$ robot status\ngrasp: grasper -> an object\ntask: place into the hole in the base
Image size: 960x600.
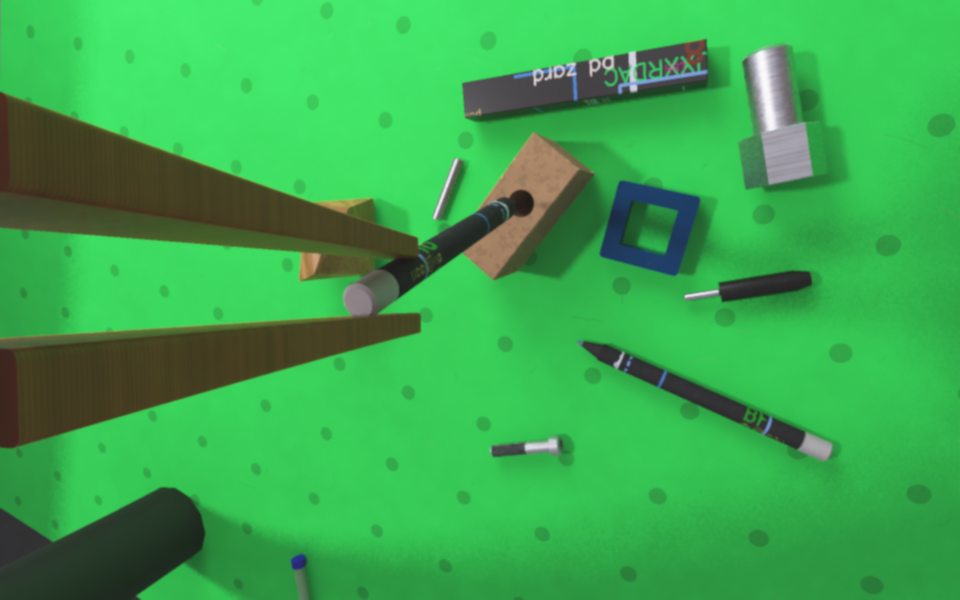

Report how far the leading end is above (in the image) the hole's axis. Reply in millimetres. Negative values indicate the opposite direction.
0.7
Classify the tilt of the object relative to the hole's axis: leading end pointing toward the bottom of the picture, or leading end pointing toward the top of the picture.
up
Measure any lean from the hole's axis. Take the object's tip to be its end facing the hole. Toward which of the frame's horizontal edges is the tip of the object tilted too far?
Toward the top edge
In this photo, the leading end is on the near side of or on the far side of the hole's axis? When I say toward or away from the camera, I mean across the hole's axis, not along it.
near side
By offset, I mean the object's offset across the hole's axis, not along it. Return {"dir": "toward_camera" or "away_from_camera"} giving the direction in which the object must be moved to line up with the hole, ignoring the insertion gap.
{"dir": "away_from_camera"}
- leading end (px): (514, 202)
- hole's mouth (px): (520, 203)
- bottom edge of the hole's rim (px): (520, 217)
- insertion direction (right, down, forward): [0.36, -0.16, 0.92]
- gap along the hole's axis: 14.6 mm
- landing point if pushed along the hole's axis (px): (522, 202)
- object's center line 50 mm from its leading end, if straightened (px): (476, 201)
